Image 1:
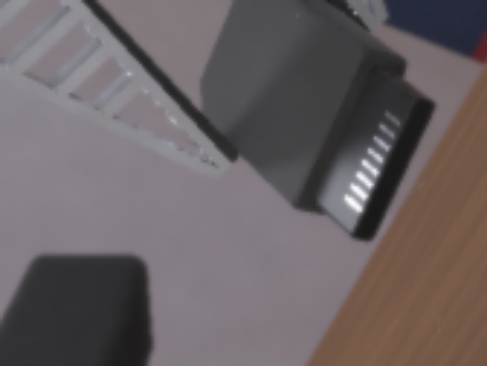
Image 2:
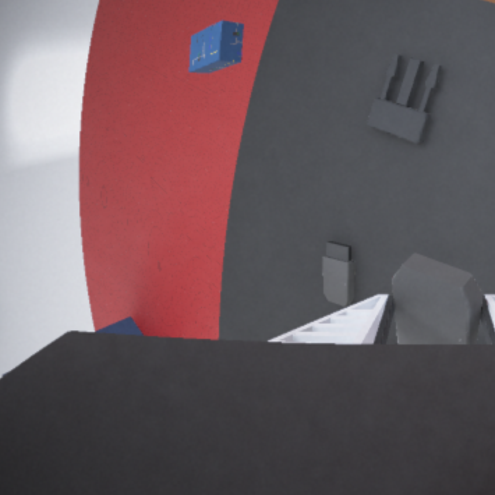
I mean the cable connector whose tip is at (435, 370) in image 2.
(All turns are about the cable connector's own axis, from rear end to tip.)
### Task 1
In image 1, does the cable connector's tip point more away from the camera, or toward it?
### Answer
Toward
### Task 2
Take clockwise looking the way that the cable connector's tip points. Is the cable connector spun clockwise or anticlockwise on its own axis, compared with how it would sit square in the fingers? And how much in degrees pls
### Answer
Clockwise, 29°
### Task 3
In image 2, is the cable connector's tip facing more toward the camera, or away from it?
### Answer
Away
